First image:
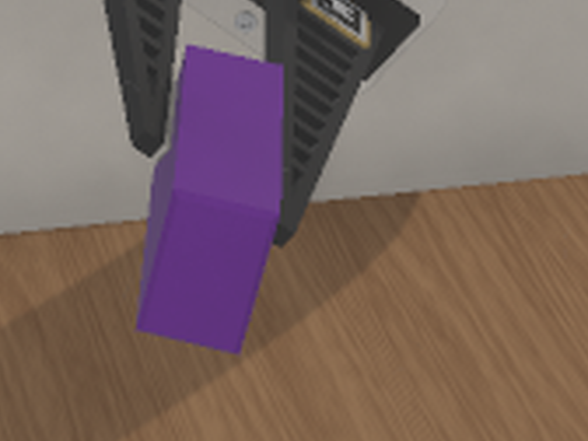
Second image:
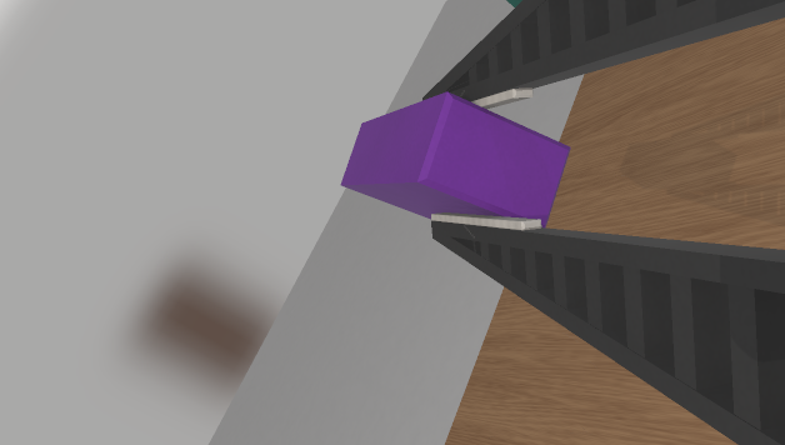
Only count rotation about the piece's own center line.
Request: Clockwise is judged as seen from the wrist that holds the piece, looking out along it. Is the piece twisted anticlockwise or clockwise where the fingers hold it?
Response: Clockwise
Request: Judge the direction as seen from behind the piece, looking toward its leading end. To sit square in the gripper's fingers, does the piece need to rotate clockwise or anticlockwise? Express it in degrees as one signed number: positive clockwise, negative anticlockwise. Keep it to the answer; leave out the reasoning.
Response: -24
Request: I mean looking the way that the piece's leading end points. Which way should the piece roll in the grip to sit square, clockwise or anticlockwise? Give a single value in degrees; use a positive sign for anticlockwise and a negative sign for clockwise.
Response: 24
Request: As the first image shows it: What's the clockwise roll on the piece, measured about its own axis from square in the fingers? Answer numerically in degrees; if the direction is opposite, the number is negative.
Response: -24
